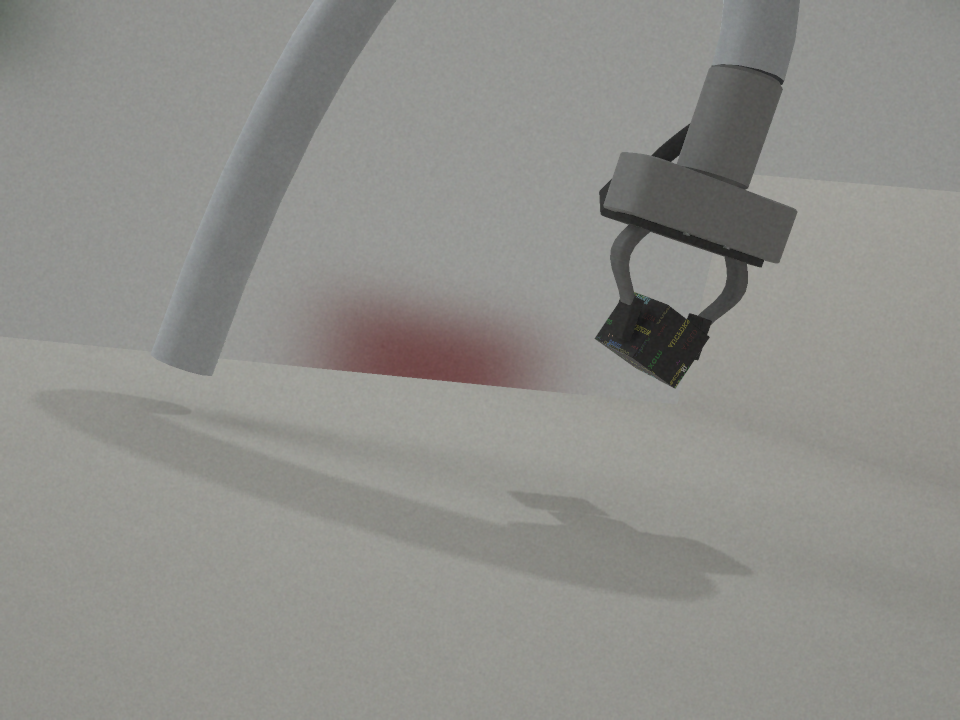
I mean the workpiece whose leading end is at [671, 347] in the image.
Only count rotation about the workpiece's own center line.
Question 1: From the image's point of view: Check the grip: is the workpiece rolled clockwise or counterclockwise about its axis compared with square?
Clockwise
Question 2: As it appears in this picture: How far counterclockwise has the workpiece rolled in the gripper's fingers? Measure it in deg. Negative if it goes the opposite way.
-17.6
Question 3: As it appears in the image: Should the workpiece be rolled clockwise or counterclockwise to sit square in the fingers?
Counterclockwise
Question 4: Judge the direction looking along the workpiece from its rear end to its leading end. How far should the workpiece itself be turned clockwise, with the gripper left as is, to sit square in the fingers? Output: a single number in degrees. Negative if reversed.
17.6
